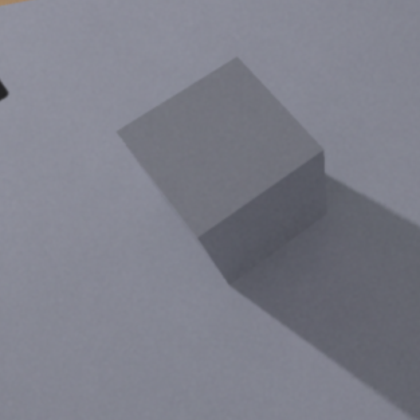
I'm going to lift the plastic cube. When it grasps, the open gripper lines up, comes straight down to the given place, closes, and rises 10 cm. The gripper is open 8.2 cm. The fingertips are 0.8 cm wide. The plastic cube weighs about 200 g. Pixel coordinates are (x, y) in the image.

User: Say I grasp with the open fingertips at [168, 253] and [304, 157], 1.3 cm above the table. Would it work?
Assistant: Yes.
